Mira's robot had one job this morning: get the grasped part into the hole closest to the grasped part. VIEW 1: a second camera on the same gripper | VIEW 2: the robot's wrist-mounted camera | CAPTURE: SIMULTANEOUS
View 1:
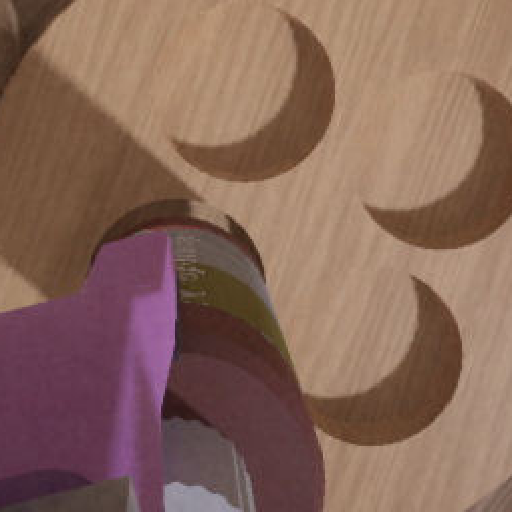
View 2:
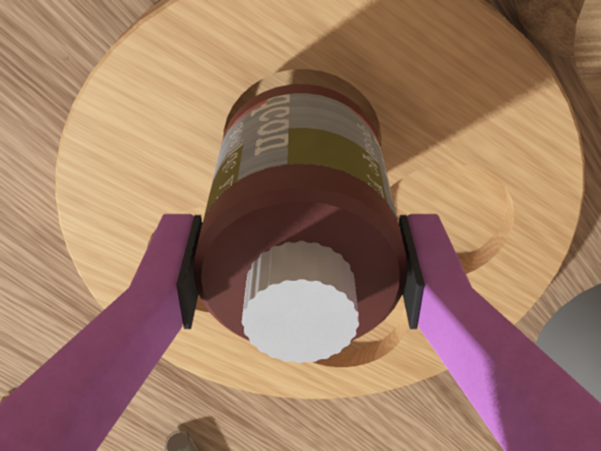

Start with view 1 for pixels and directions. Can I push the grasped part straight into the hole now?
Yes. It's lined up and straight, so guide it straight in.
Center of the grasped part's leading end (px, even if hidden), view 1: [175, 304]
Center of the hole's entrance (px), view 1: [175, 288]
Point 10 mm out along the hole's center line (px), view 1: [175, 307]
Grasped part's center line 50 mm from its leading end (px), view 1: [174, 456]
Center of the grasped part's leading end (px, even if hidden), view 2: [300, 156]
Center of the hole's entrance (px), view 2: [302, 145]
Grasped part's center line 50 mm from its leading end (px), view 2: [300, 262]
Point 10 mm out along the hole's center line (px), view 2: [302, 161]
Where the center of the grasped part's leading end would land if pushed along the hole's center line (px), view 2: [300, 145]
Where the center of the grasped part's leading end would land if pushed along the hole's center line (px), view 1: [175, 291]

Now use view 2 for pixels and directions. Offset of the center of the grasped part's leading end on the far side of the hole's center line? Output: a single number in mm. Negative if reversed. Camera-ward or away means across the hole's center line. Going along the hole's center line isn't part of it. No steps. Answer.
0
